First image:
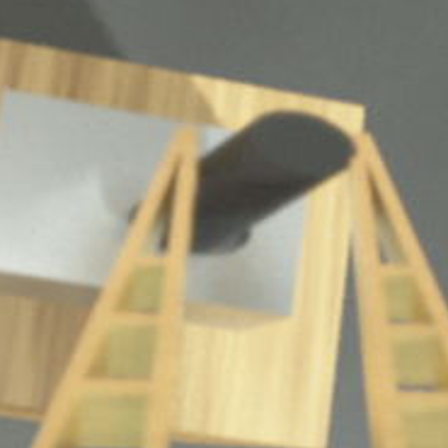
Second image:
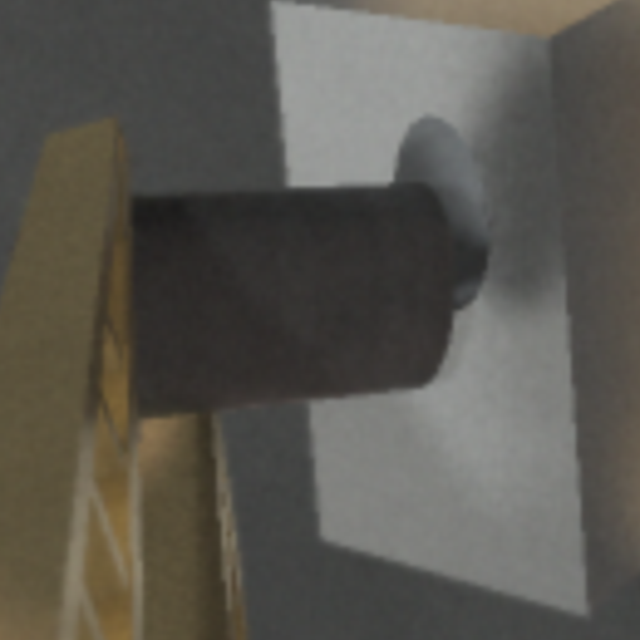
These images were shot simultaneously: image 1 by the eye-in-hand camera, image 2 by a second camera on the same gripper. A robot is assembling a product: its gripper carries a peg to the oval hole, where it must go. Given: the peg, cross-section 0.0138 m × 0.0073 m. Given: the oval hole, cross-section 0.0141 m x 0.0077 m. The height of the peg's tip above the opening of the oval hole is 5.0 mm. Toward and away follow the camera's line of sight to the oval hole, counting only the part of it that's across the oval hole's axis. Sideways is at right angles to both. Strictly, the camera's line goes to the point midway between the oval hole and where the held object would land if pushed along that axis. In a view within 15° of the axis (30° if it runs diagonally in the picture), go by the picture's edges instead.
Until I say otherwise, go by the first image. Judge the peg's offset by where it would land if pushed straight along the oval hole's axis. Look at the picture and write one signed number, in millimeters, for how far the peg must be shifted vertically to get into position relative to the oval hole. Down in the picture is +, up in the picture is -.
-0.7 mm
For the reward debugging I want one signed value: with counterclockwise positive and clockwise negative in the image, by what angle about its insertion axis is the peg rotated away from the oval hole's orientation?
5°
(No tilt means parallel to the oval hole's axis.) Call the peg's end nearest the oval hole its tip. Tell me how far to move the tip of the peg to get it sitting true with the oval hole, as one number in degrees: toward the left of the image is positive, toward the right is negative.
-17°
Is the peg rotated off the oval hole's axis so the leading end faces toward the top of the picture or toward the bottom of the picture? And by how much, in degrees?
10° down
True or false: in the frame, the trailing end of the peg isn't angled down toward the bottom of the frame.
True
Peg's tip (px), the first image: (179, 225)
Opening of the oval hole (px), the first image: (197, 225)
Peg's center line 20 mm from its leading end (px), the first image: (256, 174)
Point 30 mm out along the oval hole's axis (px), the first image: (245, 190)
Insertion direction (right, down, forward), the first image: [-0.22, 0.32, 0.92]
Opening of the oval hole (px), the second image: (441, 214)
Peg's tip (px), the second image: (417, 285)
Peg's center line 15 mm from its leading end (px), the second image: (244, 299)
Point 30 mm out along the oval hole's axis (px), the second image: (163, 383)
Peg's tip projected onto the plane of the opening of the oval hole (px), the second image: (458, 259)
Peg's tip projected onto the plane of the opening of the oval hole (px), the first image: (173, 230)
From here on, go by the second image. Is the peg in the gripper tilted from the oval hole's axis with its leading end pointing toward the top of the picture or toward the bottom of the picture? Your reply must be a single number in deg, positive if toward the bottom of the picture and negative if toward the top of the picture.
20
